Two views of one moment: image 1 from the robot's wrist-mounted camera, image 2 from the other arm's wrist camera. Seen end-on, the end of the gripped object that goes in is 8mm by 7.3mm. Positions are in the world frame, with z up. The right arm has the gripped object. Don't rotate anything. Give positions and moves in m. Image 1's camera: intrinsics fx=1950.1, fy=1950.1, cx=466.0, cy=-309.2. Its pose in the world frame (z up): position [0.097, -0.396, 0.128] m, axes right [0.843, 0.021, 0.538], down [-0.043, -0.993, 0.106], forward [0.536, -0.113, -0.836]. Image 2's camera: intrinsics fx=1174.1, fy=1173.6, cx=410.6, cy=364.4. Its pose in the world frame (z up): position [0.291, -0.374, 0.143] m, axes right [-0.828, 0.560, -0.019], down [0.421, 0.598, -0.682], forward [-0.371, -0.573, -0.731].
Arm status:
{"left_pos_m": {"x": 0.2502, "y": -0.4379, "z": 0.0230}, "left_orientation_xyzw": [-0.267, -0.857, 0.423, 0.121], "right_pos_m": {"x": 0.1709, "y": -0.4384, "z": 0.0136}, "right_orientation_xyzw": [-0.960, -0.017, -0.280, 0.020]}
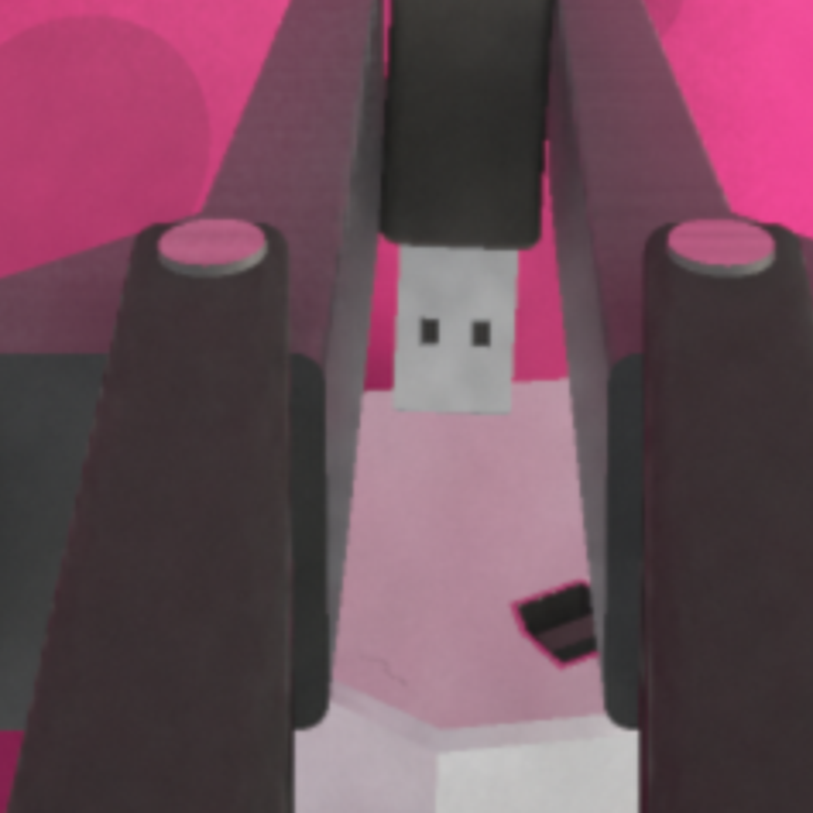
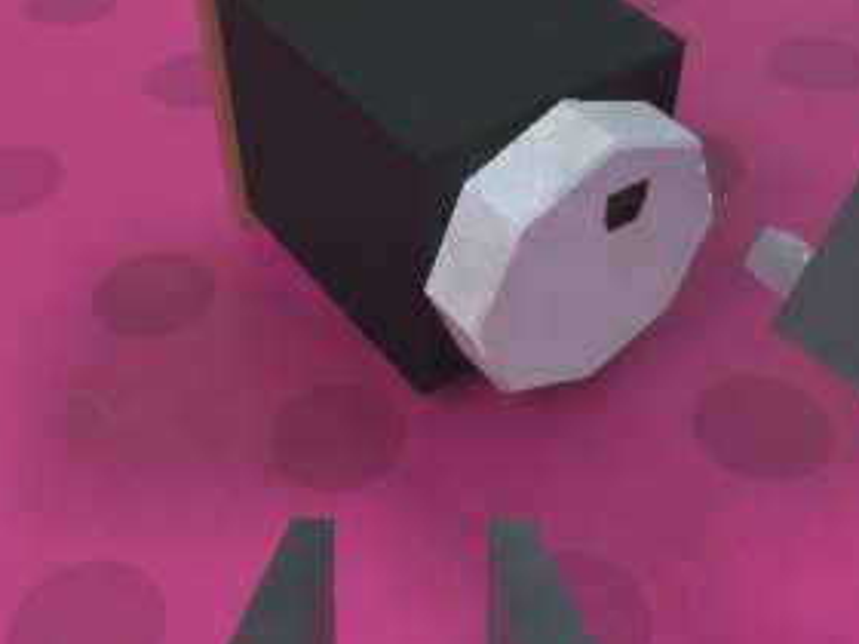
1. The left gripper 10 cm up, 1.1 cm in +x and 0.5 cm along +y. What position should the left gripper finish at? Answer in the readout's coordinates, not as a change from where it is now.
{"x": 0.2612, "y": -0.4329, "z": 0.1230}

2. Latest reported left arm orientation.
[-0.267, -0.857, 0.423, 0.121]

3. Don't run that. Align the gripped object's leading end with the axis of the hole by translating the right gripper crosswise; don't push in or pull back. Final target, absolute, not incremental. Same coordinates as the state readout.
{"x": 0.1824, "y": -0.4384, "z": 0.0138}
